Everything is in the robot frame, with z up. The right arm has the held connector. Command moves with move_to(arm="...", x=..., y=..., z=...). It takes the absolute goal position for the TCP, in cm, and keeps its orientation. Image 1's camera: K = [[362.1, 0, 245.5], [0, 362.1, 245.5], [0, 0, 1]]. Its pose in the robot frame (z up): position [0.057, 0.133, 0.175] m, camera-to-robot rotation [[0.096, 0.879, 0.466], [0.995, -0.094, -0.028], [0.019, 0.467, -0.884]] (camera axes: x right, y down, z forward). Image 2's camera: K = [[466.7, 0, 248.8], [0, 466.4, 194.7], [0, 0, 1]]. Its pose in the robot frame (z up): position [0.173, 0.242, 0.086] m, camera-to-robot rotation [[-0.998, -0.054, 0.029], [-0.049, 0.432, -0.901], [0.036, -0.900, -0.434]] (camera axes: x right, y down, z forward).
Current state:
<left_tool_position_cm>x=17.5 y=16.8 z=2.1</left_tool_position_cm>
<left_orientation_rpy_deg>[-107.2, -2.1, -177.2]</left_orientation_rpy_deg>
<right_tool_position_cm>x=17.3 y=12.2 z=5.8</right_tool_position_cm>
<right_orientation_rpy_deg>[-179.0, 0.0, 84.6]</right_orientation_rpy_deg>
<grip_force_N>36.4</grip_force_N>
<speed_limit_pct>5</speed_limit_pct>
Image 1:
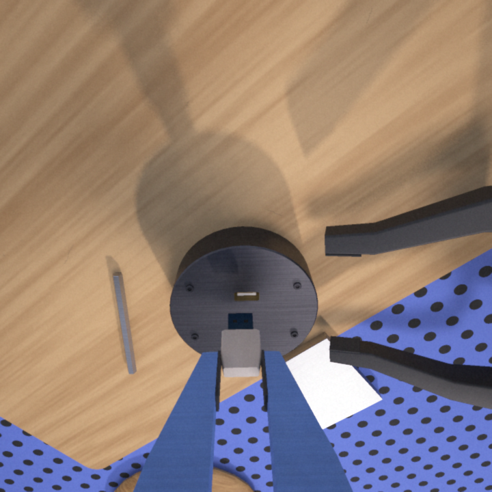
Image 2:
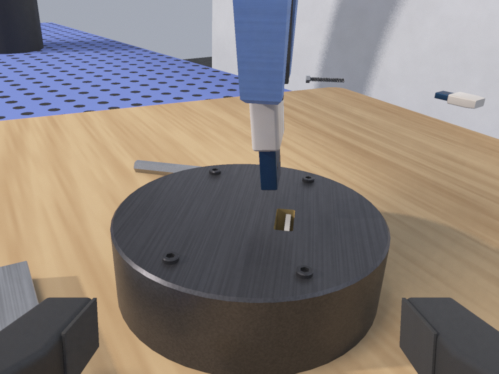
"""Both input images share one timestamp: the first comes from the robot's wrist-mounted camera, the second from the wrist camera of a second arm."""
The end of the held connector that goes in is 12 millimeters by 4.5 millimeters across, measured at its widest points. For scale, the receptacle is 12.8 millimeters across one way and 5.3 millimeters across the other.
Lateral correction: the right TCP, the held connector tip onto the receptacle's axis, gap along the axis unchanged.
move_to(arm="right", x=16.9, y=12.6, z=5.8)
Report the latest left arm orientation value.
[-107.2, -2.1, -177.2]
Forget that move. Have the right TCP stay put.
move_to(arm="right", x=17.3, y=12.2, z=5.8)
